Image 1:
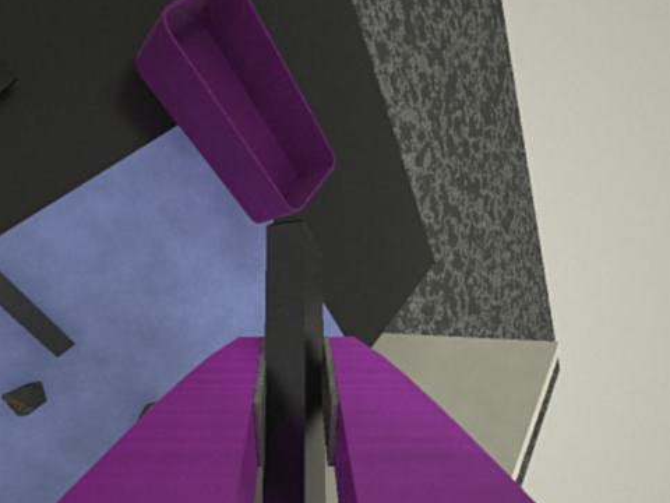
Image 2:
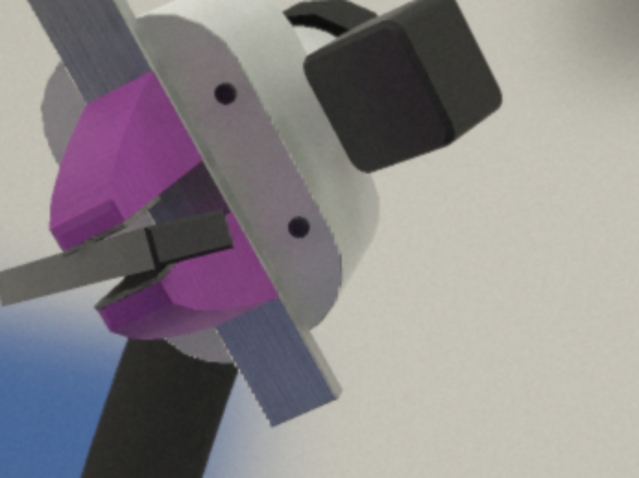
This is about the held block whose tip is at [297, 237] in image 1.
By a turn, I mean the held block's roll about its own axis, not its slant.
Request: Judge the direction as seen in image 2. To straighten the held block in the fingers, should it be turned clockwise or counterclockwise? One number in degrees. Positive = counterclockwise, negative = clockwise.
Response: 16
